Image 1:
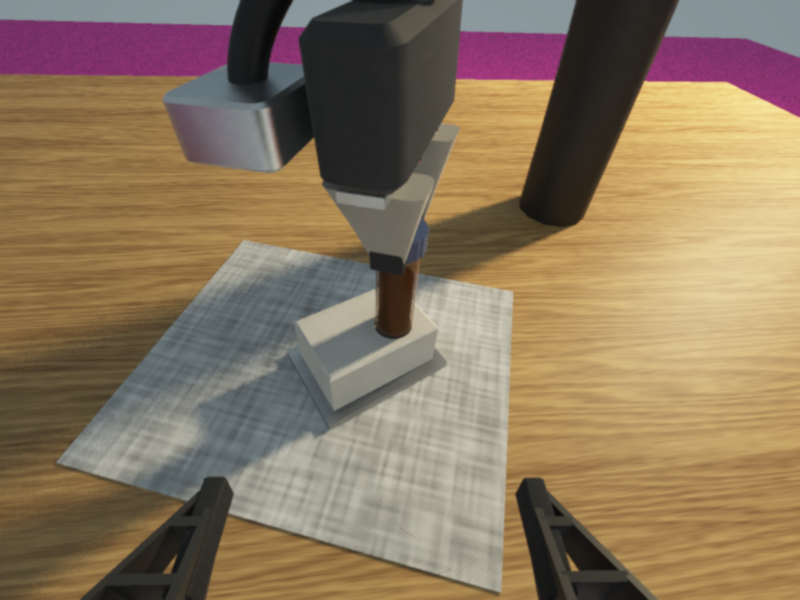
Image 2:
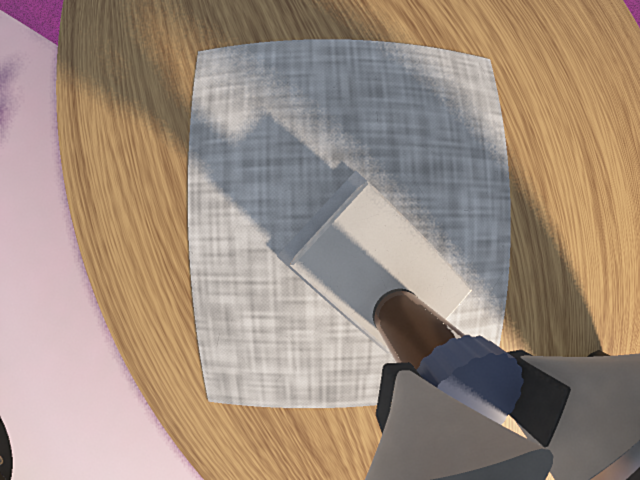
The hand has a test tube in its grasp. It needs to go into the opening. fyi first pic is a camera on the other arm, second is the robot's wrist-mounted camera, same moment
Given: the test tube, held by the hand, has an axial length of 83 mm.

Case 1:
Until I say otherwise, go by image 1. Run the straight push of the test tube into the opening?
Yes. It's lined up and straight, so guide it straight in.
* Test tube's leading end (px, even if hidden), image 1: [393, 322]
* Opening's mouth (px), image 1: [393, 324]
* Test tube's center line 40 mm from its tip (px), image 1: [396, 282]
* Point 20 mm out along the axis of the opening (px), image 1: [394, 305]
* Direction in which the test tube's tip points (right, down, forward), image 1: [-0.04, 0.70, 0.72]
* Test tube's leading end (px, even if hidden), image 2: [398, 314]
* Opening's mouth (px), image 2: [397, 313]
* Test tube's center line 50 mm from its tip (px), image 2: [434, 356]
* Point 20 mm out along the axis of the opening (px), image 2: [409, 326]
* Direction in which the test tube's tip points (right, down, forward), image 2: [0.02, -0.05, 1.00]
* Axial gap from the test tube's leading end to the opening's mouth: 1.5 mm
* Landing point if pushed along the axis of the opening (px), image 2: [397, 314]
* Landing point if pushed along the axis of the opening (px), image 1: [393, 324]
